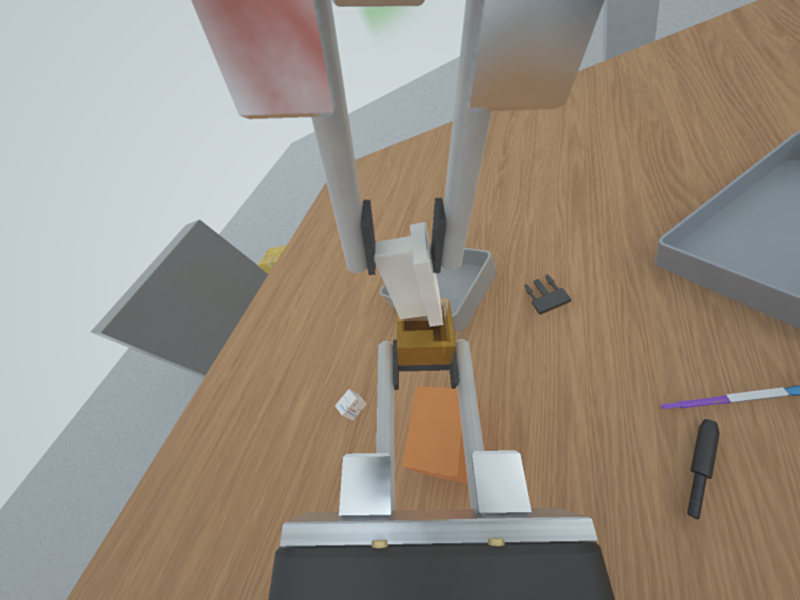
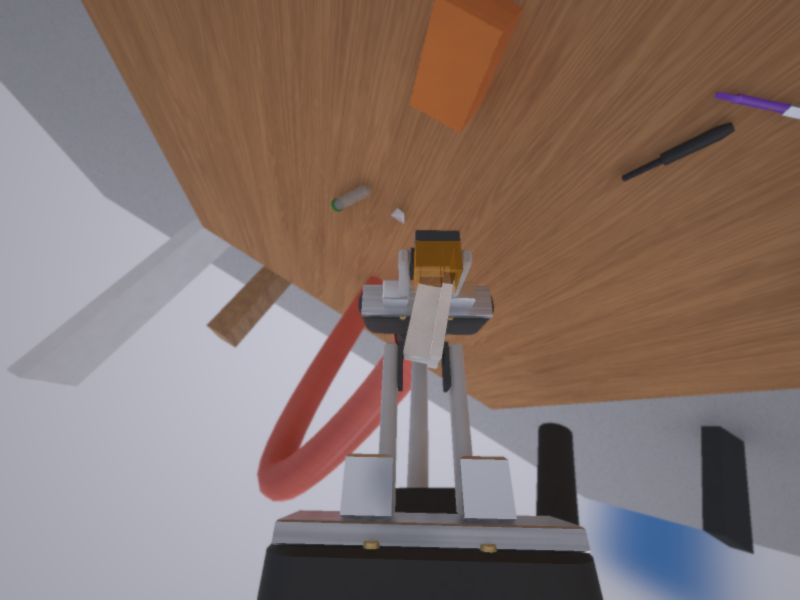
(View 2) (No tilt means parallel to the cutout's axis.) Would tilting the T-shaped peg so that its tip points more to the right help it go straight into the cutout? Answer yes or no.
no
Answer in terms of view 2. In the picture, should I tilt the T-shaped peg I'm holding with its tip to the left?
Yes
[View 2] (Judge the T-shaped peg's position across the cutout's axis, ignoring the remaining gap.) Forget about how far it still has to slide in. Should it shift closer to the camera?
No
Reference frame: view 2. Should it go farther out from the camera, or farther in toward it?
Farther out from the camera, 2.2 mm.
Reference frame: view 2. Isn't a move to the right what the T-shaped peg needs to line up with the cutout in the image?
Yes
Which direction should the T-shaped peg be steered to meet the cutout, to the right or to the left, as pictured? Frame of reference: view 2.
It should be steered to the right.
